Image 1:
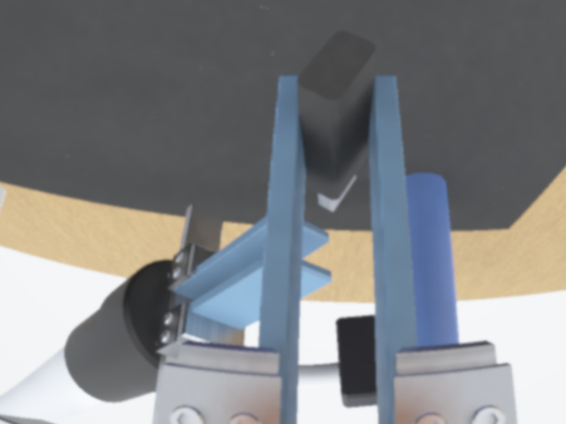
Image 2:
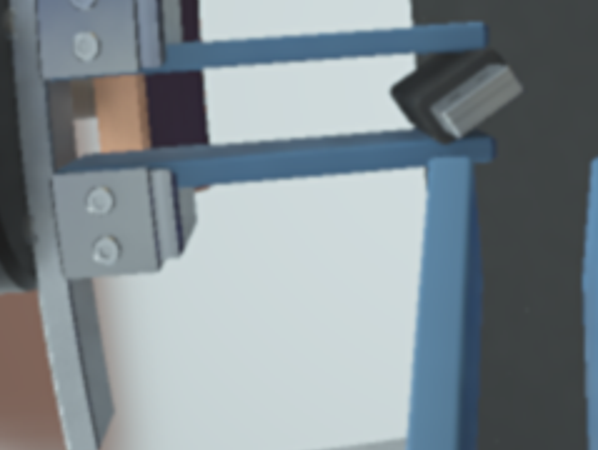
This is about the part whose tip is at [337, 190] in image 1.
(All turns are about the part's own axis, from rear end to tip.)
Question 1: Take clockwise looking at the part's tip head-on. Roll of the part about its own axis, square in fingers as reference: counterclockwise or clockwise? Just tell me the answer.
Counterclockwise
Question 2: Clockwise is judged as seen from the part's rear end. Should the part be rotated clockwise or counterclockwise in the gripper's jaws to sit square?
Counterclockwise
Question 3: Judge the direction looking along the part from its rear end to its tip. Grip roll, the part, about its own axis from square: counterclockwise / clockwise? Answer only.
Clockwise
